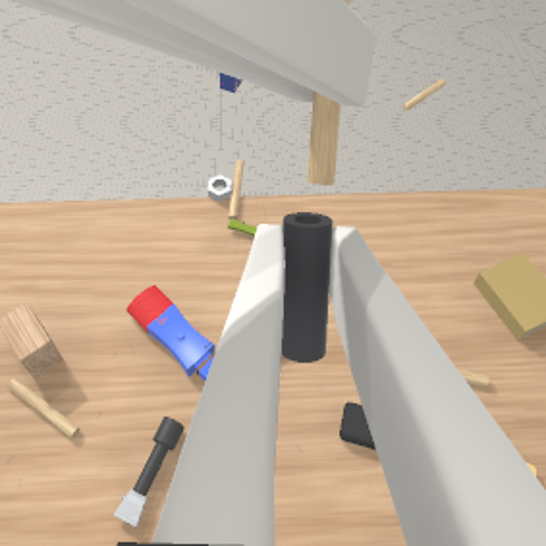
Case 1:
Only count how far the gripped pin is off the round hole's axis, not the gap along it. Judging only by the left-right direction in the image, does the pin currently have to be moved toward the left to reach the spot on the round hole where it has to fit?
Yes

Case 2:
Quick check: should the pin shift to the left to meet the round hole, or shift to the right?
It should shift to the left.

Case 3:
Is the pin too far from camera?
Yes

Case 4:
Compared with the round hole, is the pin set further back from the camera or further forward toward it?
Further back

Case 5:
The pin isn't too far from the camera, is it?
Yes, it is.
